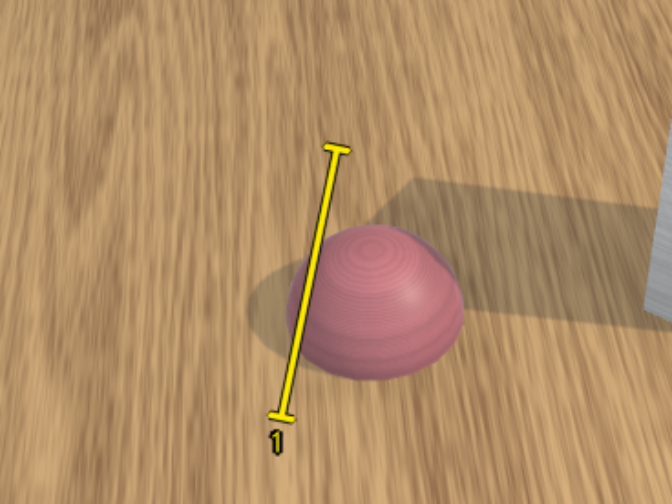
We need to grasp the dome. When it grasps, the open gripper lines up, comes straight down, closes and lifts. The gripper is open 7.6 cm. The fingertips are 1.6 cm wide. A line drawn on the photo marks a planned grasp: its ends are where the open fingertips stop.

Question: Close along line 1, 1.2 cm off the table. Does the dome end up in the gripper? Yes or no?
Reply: No
